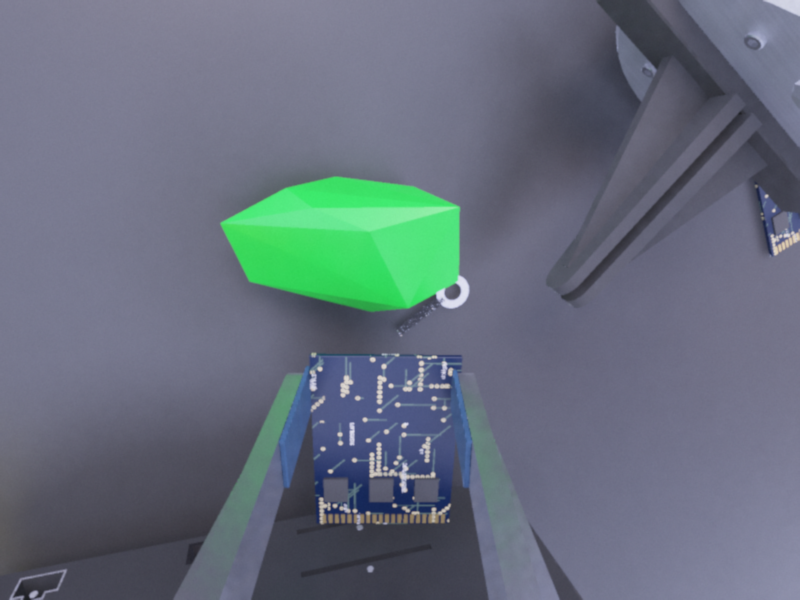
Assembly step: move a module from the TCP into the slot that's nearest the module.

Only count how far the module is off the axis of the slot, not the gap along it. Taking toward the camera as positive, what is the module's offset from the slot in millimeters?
-2.4 mm

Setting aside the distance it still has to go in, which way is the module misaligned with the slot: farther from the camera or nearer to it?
Farther

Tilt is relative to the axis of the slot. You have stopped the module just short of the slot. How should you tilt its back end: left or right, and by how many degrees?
Left, 2°

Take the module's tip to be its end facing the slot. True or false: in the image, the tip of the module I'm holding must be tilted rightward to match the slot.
True

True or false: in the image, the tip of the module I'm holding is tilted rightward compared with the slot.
False

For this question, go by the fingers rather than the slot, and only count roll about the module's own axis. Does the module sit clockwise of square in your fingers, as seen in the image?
No

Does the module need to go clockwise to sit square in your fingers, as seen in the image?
Yes

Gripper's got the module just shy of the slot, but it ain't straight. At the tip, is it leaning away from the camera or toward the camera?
Away

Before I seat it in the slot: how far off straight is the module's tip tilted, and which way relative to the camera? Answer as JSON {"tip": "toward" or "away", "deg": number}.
{"tip": "away", "deg": 4}

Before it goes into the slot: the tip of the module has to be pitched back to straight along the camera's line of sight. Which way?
Toward the lens

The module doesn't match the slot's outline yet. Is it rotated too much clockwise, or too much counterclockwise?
It's rotated too much clockwise.

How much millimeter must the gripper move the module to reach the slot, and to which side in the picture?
5.3 mm to the left
